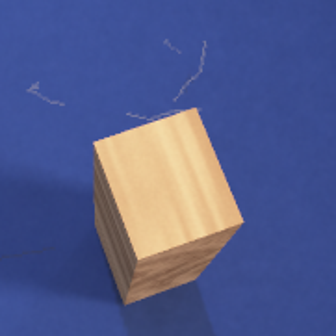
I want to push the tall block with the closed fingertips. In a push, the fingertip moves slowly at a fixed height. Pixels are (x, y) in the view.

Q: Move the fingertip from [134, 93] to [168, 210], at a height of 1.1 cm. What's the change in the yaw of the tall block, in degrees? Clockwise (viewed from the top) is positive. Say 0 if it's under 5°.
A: 26

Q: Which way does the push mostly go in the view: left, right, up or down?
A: down
